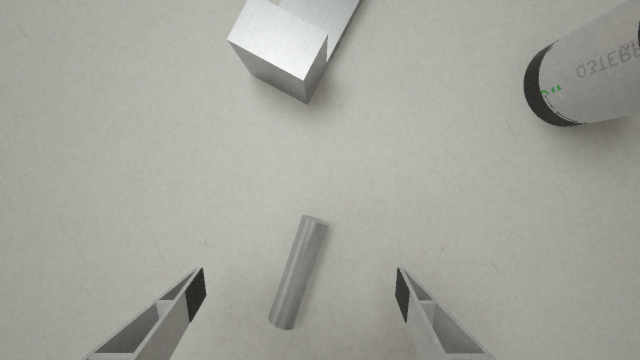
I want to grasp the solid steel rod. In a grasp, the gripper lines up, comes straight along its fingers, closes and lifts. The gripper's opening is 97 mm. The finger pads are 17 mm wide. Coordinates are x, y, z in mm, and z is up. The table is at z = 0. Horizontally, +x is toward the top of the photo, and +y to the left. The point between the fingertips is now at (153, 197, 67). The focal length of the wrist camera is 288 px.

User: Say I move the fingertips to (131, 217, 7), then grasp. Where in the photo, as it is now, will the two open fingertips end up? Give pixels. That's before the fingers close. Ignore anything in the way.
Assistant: (210, 280) and (345, 280)

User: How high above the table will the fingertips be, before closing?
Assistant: 7 mm

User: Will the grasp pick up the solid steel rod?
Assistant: Yes.
